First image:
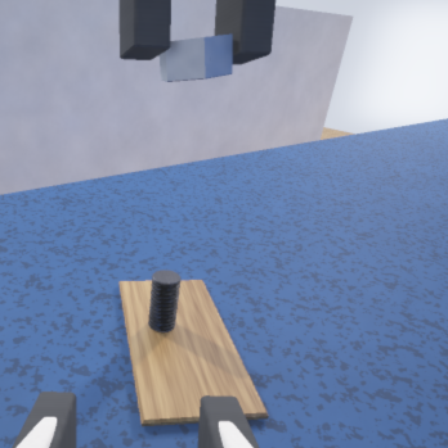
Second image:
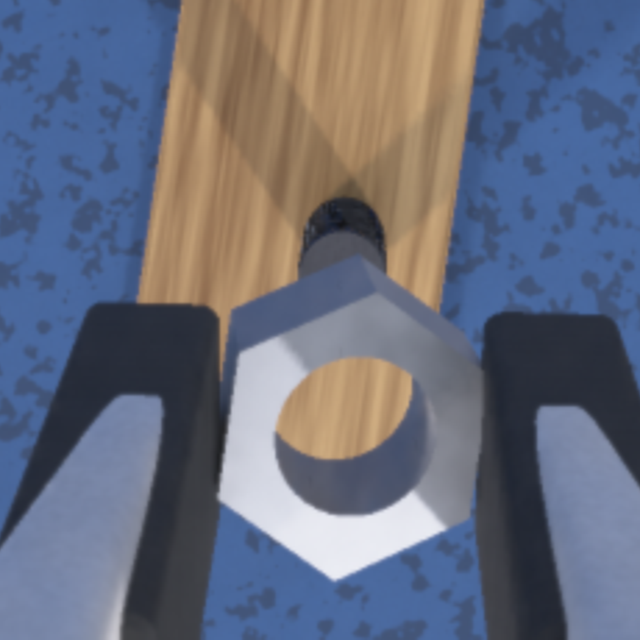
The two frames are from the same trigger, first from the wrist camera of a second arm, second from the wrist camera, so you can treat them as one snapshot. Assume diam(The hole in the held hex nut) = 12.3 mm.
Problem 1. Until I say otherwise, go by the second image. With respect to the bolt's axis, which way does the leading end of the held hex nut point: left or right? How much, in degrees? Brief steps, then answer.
Leading end at (338, 386)
10 mm back along its center line: (355, 436)
If it were straight, that would be at (336, 426)
The difference has a component of 19.2 px right
At about 13.34 px/mm, that's 19.2 / 13.34 = 1.4 mm
Its rear end leans asin(1.4 / 10) = 8° that way, so its leading end points left
So: left, 8°
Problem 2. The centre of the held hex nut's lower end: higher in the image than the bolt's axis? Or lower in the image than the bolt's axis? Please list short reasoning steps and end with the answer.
Leading end at (338, 386), bolt at (342, 274)
Gap along the axis ≈ 73.9 mm
Pushed straight on, it lands at (345, 215)
Its miss has a component of 58.6 px up in the image
Scale that way ≈ 7.73 px/mm
Offset = 58.6 / 7.73 = 7.6 mm
So: higher
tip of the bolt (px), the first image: (166, 276)
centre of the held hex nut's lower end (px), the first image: (195, 77)
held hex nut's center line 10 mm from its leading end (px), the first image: (194, 39)
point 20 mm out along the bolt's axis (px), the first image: (171, 231)
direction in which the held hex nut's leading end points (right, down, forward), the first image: [0.10, 0.87, 0.48]
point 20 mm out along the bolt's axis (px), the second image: (340, 312)
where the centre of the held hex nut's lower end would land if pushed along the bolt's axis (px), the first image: (171, 286)
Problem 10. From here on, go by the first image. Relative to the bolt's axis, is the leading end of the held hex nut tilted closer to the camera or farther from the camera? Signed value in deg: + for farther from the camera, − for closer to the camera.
-1
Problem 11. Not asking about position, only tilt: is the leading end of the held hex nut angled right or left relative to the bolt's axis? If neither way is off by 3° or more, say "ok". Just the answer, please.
right
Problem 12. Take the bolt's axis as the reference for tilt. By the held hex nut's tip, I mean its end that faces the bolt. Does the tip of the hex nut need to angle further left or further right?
Further left
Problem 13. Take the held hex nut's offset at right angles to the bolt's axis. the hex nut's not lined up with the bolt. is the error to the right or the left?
to the right
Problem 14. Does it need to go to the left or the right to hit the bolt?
left
